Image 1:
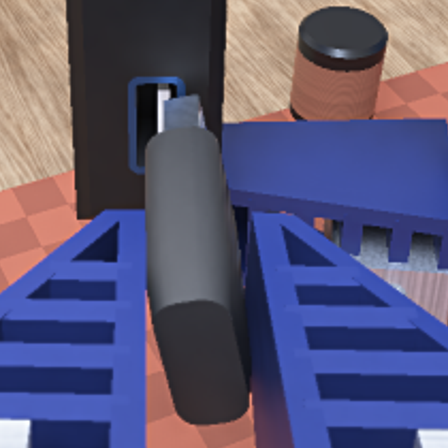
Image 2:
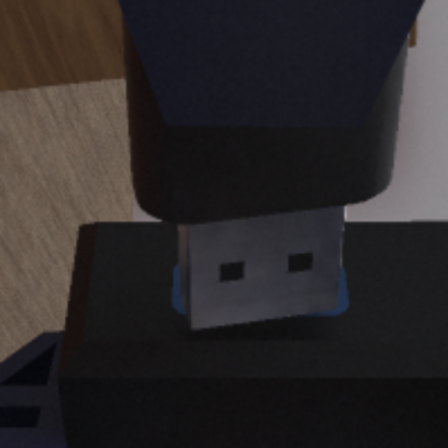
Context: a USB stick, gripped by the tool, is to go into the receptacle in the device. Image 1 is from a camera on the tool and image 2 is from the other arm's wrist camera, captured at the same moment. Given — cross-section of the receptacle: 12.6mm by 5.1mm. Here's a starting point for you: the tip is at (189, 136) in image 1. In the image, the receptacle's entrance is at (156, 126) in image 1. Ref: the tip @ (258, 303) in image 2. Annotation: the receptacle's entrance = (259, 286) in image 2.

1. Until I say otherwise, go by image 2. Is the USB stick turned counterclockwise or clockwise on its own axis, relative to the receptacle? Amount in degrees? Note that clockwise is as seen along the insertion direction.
Counterclockwise, 11.5 deg
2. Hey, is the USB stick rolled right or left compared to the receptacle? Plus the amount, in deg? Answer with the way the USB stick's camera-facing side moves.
Right, 11.5 deg
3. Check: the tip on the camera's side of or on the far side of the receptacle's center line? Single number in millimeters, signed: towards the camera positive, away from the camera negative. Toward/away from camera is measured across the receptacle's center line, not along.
4
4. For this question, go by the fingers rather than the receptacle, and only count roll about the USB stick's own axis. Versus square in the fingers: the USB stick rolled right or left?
Right
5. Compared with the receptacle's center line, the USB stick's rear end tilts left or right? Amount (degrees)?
0.0 deg
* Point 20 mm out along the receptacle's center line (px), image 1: (157, 222)
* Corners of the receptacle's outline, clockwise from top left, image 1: (135, 83), (177, 83), (176, 167), (136, 167)
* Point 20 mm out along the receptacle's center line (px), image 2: (265, 80)
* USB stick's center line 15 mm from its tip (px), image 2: (262, 148)
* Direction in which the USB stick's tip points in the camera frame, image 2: [0.01, 0.75, 0.66]
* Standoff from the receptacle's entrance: 2 mm
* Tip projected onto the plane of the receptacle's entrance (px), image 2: (257, 320)
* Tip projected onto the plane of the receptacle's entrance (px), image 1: (188, 128)
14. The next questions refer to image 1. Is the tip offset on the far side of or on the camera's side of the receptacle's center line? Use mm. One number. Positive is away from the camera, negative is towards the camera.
0
